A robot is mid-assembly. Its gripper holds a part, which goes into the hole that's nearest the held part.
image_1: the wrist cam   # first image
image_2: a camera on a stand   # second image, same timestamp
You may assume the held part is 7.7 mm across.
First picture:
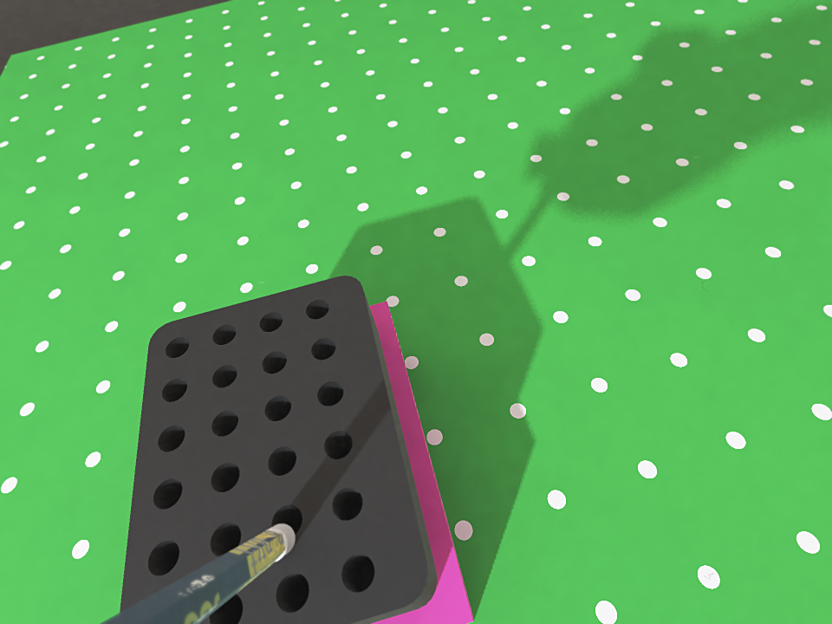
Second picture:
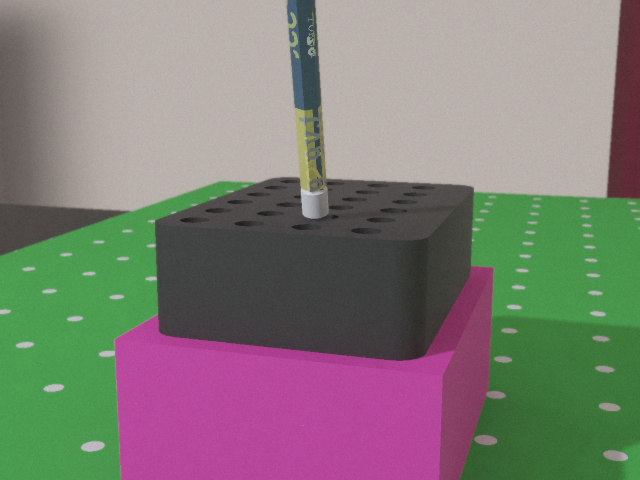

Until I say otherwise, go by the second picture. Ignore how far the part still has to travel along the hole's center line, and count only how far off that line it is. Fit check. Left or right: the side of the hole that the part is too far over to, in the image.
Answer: Left
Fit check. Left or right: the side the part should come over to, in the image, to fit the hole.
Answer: Right
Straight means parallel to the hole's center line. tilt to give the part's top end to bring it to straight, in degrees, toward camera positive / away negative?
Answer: -18°
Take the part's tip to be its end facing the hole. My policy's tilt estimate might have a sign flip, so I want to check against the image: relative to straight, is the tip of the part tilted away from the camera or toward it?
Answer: The tip is tilted away from the camera.
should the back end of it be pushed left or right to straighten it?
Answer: right
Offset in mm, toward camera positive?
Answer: 3.6 mm
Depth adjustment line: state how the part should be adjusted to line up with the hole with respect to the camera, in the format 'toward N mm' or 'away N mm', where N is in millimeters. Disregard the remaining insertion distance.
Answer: away 3.6 mm
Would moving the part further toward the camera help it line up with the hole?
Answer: No
